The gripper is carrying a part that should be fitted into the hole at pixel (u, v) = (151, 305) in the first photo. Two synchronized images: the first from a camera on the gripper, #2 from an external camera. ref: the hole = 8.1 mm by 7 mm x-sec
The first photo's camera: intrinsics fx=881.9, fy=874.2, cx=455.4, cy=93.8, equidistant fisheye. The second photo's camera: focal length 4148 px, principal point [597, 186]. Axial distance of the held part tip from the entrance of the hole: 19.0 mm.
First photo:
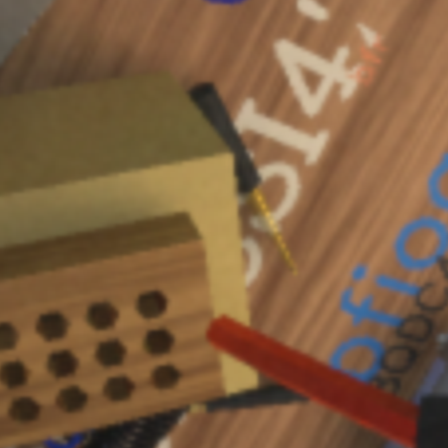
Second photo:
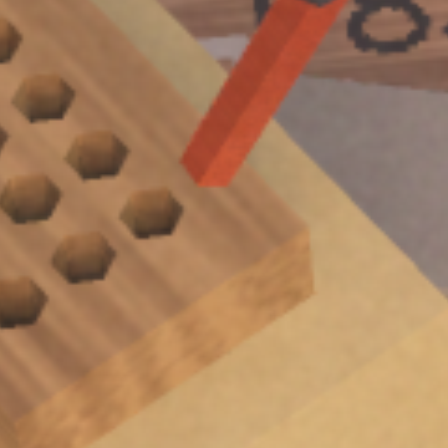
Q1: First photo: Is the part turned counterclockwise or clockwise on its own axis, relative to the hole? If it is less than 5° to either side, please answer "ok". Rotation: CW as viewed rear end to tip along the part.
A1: ok
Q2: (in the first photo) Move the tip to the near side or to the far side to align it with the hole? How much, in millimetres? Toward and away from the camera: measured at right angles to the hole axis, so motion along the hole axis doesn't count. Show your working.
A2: The first photo: tip at [218, 330], hole at [151, 305]
The second photo: tip at [209, 162], hole at [151, 213]
Let g be the gap along the axis, d the offset away from the first photo's camera, and s the offset to the right in the first photo
s ≈ 10.3 mm
In the first photo it looks 9.8 mm out along the axis: 0.55 g + 0.84 d - 0.04 s = 9.8
In the second photo it looks 4.9 mm out along the axis: 0.57 g - 0.57 d - 0.59 s = 4.9
Solving: g = 19.0 mm, d = -0.3 mm
Final answer: far side, 0.3 mm
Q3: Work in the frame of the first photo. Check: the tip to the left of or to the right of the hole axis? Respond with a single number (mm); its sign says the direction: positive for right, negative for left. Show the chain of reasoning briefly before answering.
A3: Tip at [218, 330], hole at [151, 305]
Gap along the axis ≈ 19.0 mm
Pushed straight in, it lands at [193, 284]
Its miss has a component of 46.8 px right
Scale that way ≈ 4.53 px/mm
Offset = 46.8 / 4.53 = 10.3 mm
Final answer: 10.3
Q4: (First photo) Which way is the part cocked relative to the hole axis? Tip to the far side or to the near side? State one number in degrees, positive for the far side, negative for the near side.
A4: 2
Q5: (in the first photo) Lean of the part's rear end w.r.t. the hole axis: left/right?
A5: right
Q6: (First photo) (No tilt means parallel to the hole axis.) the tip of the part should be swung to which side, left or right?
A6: right
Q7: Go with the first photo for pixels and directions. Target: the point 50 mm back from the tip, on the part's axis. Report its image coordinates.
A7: [401, 421]
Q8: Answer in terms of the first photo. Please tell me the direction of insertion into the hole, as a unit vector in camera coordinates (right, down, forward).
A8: [-0.50, -0.30, 0.81]
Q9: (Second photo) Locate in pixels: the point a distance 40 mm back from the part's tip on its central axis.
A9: [298, 19]
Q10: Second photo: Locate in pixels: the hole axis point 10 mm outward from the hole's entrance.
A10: [144, 165]
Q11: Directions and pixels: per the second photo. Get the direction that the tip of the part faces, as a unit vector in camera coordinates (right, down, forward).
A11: [-0.32, 0.38, 0.87]
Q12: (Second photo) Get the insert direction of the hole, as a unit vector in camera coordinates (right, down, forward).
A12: [-0.01, 0.57, 0.82]
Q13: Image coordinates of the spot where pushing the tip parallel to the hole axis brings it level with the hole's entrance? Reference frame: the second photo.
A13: [220, 254]
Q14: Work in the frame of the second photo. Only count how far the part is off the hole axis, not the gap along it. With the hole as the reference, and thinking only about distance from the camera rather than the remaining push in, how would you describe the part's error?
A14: Closer to the camera than the target
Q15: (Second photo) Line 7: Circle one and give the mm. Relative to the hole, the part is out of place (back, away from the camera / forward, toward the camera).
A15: Forward, toward the camera, 7.2 mm
